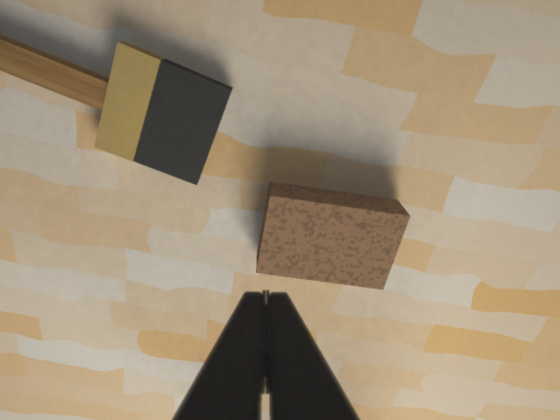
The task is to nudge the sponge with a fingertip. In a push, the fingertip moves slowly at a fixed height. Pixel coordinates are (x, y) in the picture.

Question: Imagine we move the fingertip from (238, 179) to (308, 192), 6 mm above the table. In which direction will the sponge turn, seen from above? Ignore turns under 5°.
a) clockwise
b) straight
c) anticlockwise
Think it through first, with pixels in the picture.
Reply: In the picture, it goes mostly right.
The center of mass is at (327, 236). Projected to the push's height, it's at (325, 231).
The push's line passes above the center of mass.
Pushing right, above the center of mass, turns it clockwise.
Answer: a
